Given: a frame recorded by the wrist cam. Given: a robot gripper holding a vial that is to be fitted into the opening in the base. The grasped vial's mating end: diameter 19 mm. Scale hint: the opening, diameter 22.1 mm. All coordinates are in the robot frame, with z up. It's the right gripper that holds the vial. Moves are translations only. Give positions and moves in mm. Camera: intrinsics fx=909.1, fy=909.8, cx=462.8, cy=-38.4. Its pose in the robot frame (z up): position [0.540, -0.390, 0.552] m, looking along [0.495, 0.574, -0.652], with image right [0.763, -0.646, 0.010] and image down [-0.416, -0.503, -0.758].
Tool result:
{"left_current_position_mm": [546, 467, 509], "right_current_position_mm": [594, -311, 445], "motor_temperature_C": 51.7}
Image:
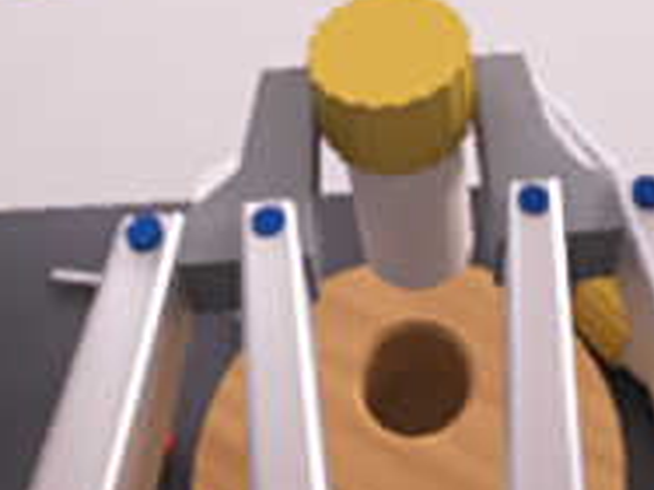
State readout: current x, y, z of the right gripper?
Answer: [594, -311, 445]
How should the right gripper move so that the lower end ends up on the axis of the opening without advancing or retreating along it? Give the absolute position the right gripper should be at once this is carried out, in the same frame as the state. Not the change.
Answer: [589, -314, 445]
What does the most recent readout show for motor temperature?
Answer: 51.7 C
